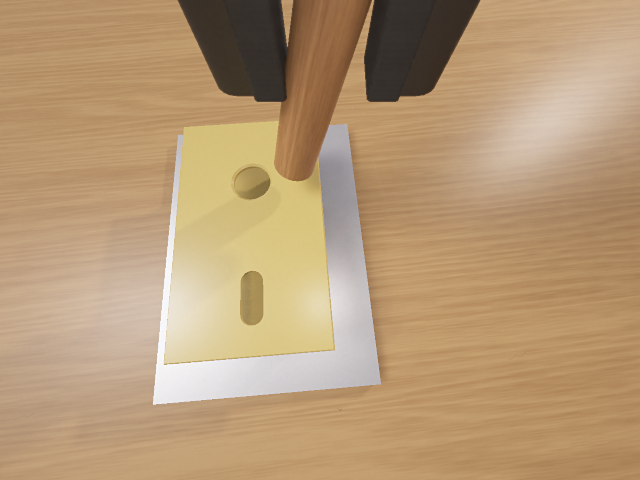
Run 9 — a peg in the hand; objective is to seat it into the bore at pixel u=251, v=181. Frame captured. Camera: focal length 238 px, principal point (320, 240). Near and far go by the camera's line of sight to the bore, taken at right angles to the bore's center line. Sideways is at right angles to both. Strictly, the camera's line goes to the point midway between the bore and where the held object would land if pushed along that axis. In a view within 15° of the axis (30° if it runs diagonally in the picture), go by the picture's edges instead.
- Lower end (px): (294, 164)
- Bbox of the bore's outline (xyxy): [233, 165, 269, 198]
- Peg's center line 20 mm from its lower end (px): (308, 101)
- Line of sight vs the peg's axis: 43°
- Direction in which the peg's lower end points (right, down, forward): [-0.25, 0.41, 0.88]
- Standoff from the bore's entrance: 8.6 mm
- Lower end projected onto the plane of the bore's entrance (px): (297, 179)
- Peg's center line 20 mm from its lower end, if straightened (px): (284, 110)

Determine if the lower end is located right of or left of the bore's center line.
Right

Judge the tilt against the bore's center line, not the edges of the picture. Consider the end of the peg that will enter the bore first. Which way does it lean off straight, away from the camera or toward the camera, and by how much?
Toward the camera, 4°

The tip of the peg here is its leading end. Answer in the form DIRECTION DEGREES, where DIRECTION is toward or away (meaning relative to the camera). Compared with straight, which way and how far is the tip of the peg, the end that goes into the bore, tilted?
toward 4

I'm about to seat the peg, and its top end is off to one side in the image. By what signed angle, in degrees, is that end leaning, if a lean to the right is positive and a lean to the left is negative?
17°
